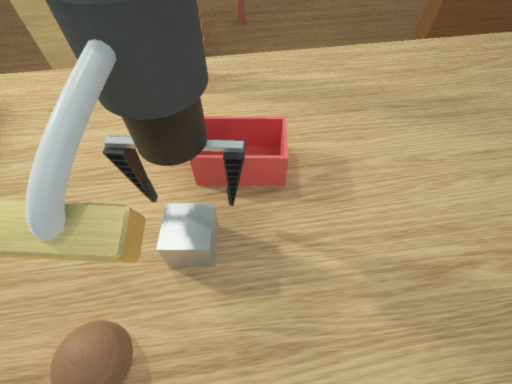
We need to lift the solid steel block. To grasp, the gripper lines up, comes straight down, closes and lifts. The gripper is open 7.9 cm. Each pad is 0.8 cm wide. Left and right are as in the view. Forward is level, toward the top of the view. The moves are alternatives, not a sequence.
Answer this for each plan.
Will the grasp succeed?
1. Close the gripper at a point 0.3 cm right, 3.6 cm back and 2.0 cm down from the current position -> Yes.
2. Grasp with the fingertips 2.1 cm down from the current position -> No.
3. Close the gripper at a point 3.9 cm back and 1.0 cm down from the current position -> Yes.
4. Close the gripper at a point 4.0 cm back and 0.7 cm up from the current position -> Yes.
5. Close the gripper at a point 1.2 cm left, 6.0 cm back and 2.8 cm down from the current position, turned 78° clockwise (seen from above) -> No.
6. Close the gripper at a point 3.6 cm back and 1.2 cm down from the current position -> Yes.
